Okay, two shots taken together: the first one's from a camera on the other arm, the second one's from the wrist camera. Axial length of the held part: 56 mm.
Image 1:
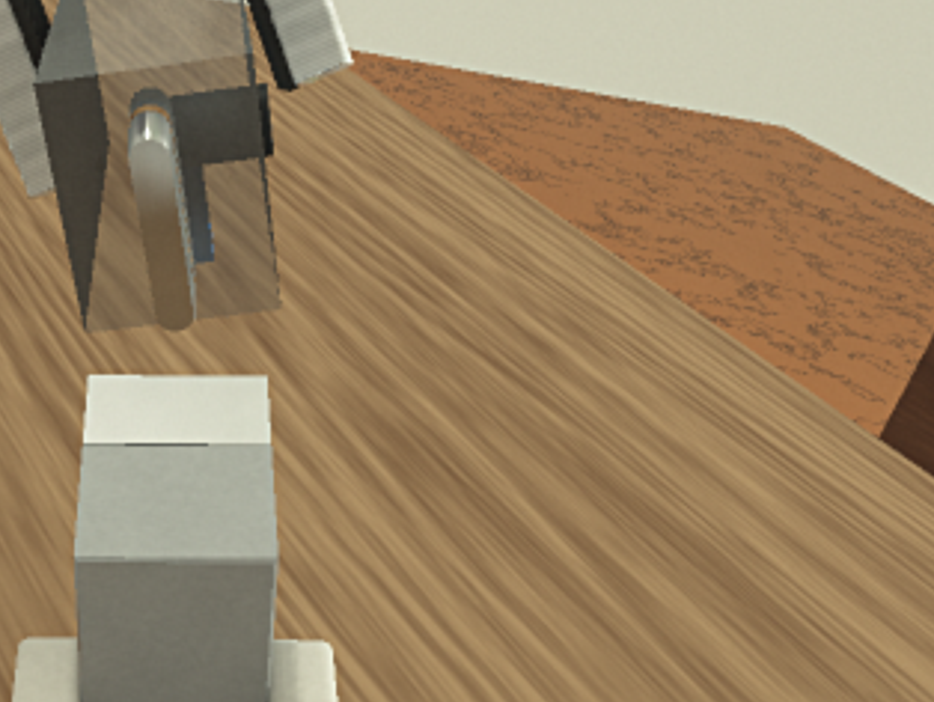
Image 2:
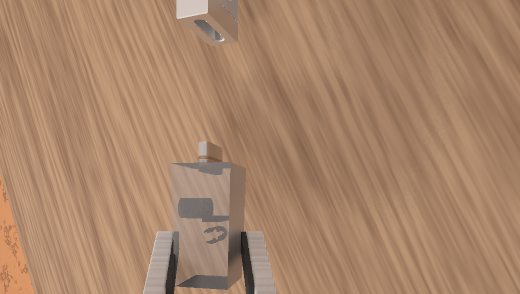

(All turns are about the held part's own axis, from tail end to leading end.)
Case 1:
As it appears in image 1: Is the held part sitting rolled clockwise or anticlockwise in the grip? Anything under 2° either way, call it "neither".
clockwise

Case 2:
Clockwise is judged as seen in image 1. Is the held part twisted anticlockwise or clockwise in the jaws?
clockwise

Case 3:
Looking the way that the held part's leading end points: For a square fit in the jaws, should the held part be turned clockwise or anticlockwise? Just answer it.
clockwise

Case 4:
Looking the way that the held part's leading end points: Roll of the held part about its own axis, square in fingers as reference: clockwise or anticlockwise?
anticlockwise
